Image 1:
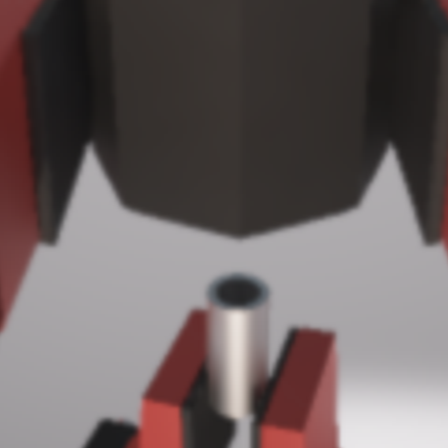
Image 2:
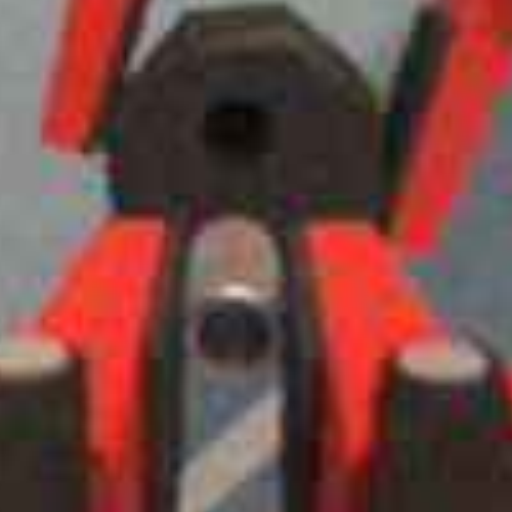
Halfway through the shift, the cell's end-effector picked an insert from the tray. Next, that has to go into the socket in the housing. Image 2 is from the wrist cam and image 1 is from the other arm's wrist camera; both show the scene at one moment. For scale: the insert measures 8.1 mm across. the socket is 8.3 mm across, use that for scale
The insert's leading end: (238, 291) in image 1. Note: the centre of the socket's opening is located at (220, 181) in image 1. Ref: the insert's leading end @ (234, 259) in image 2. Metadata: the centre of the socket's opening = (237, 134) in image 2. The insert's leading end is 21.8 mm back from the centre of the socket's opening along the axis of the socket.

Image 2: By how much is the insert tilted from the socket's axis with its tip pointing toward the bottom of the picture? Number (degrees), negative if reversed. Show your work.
Tip at (234, 259)
20 mm back along its center line: (233, 337)
If it were straight, that would be at (233, 337)
The difference has a component of 0.0 px toward the top of the picture
At about 11.82 px/mm, that's 0.0 / 11.82 = 0.0 mm
Its back end leans asin(0.0 / 20) = 0° that way
Final answer: 0

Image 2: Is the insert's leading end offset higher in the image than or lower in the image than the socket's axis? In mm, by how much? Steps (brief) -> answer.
Tip at (234, 259), socket at (237, 134)
Gap along the axis ≈ 21.8 mm
Pushed straight in, it lands at (235, 199)
Its miss has a component of 65.1 px toward the bottom of the picture
Scale that way ≈ 8.83 px/mm
Offset = 65.1 / 8.83 = 7.4 mm
Final answer: lower, 7.4 mm
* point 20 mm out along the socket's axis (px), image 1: (221, 316)
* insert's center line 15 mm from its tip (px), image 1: (238, 372)
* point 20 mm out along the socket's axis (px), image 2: (237, 178)
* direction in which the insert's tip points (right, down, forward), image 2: [0.01, -0.13, 0.99]
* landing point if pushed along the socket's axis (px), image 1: (237, 149)
